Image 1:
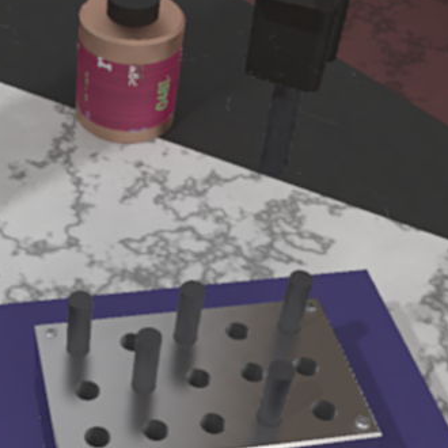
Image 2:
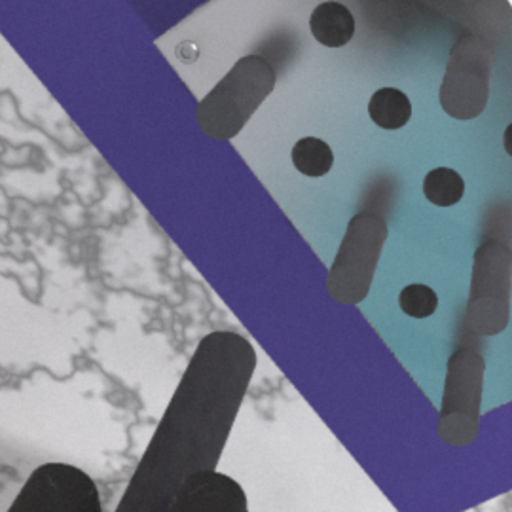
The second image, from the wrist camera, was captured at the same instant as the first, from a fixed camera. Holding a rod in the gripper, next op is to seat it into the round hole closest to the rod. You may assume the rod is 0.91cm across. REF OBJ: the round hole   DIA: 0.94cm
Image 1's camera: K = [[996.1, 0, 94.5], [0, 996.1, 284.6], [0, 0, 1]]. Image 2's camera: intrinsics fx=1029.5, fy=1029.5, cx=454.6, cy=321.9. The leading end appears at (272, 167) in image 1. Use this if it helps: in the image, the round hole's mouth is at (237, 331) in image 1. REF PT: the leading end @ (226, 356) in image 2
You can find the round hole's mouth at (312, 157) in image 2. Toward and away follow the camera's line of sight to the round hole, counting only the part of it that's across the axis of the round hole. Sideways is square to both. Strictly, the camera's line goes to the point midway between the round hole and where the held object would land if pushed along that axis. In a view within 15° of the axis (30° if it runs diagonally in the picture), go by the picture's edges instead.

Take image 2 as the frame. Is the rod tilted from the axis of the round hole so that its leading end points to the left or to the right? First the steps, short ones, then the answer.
Leading end at (226, 356)
30 mm back along its center line: (169, 484)
If it were straight, that would be at (161, 483)
The difference has a component of 7.9 px to the right
At about 8.21 px/mm, that's 7.9 / 8.21 = 1.0 mm
Its rear end leans asin(1.0 / 30) = 2° that way, so its leading end points to the left
Answer: Left
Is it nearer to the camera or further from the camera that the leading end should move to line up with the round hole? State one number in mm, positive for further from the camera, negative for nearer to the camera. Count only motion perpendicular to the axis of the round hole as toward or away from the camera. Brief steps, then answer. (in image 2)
Image 2: leading end at (226, 356), round hole at (312, 157)
Image 1: leading end at (272, 167), round hole at (237, 331)
Let g be the gap along the axis, d the offset away from image 2's camera, and s the offset to the right in image 2
s ≈ 3.3 mm
In image 2 it looks 32.1 mm out along the axis: 0.41 g + 0.91 d - 0.02 s = 32.1
In image 1 it looks 54.6 mm out along the axis: 0.69 g + 0.45 d - 0.57 s = 54.6
Solving: g = 83.3 mm, d = -2.2 mm
Answer: 2.2
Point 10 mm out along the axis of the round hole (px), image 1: (241, 313)
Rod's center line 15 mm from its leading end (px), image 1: (279, 130)
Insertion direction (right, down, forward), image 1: [-0.05, 0.70, 0.71]
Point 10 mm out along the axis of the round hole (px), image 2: (303, 173)
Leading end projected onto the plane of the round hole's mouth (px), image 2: (329, 156)
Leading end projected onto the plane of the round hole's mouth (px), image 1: (234, 338)
